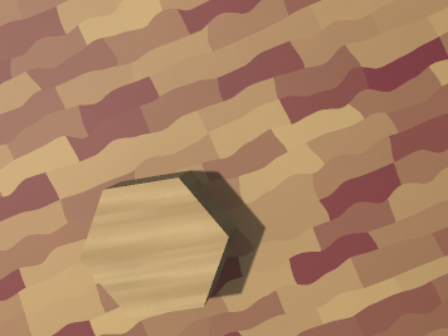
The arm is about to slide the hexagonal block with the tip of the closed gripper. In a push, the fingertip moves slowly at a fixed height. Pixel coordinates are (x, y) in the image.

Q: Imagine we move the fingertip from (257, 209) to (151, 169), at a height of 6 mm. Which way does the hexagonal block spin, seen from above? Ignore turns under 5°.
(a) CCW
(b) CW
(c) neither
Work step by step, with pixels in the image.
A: In the image, it goes mostly left.
The center of mass is at (161, 242).
The push's line passes above the center of mass.
Pushing left, above the center of mass, turns it counterclockwise.
Answer: a
